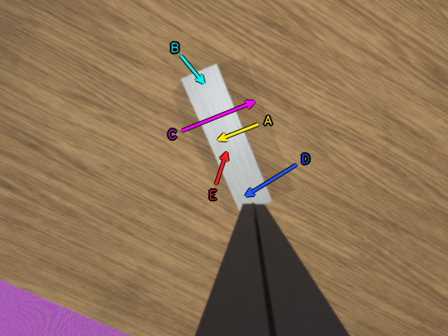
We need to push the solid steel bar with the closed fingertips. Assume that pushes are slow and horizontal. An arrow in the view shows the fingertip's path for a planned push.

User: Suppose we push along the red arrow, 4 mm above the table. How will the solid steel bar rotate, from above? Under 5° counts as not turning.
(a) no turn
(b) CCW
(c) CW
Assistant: b
